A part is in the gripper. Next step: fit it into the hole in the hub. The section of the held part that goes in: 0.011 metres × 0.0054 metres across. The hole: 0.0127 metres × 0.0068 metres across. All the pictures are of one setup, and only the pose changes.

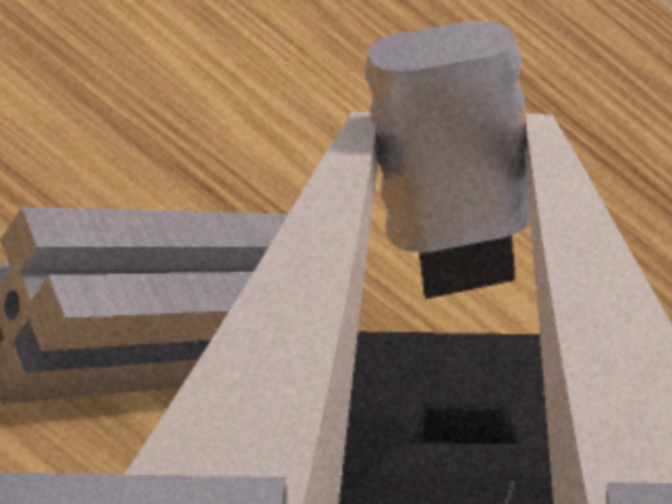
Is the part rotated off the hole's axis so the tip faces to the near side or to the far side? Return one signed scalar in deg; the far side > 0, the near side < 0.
5
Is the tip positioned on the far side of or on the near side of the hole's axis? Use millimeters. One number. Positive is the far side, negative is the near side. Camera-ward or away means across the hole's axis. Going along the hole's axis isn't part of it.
2
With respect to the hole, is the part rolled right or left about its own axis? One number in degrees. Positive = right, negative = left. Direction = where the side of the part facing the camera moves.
13
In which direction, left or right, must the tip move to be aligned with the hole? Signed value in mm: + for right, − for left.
0
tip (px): (465, 277)

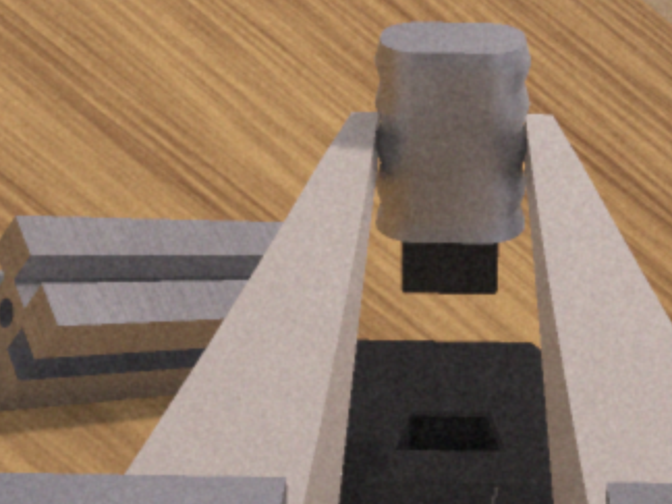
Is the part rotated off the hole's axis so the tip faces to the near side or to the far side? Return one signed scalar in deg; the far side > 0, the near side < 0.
0
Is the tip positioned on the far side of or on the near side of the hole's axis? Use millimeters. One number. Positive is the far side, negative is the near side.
0
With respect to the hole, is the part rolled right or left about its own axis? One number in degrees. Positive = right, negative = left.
0
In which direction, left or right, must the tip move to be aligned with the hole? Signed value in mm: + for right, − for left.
0
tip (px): (449, 282)
